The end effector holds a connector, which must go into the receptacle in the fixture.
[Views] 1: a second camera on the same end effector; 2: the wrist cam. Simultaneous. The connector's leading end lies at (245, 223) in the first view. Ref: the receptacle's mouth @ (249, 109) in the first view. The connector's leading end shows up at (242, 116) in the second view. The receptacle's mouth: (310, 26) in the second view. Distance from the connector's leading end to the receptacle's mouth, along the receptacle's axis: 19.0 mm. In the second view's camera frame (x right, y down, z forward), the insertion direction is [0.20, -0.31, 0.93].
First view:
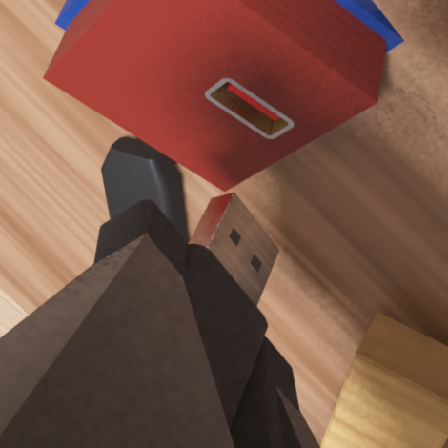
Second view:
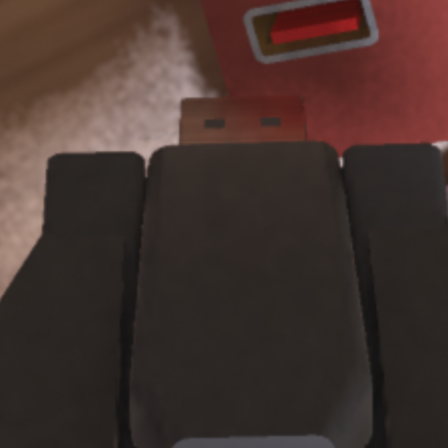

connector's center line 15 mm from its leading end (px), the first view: (209, 305)
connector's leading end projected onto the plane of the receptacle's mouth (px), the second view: (274, 33)
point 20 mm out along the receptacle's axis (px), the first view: (221, 215)

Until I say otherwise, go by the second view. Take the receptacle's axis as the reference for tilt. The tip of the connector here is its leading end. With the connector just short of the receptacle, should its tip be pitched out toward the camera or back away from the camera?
Out toward the camera

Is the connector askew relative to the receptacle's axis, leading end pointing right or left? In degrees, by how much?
left, 11°
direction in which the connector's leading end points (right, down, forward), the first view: [0.38, -0.65, 0.66]
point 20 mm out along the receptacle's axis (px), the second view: (281, 113)

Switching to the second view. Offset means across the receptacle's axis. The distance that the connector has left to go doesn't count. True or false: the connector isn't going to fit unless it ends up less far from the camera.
True

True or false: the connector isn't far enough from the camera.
False
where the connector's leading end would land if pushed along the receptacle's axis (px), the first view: (269, 123)

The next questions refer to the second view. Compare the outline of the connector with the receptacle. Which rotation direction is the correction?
Counterclockwise

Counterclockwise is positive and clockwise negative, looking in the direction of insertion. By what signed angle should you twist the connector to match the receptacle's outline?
+14°

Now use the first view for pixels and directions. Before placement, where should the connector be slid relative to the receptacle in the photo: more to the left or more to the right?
It should be slid more to the left.

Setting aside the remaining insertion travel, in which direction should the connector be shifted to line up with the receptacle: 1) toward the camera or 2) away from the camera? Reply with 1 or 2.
1

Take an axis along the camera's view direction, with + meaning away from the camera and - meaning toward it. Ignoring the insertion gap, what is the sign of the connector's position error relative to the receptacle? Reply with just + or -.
+
